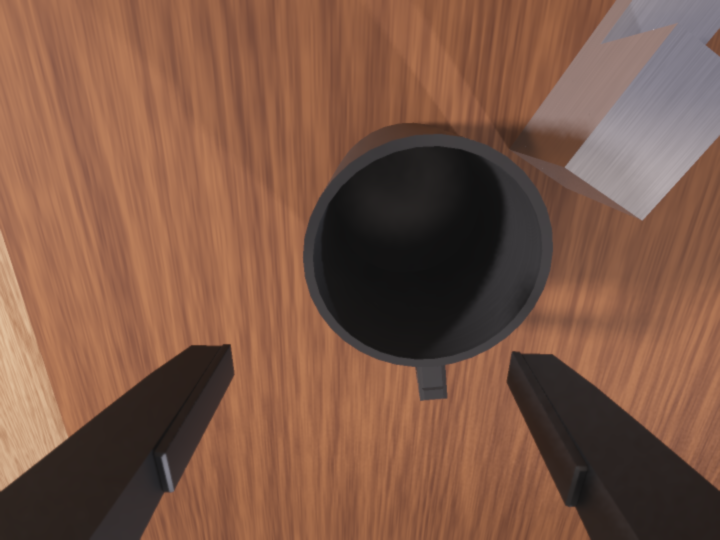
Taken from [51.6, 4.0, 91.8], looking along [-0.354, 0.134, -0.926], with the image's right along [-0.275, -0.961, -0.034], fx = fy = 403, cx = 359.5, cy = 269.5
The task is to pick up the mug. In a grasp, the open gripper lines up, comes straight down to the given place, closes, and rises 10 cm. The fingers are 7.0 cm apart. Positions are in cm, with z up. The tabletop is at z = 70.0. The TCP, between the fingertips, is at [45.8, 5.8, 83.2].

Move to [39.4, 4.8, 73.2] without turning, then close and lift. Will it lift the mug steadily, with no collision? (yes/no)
yes

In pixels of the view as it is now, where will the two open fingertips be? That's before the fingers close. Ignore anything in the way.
[355, 344] and [486, 347]

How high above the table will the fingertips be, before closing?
3.2 cm
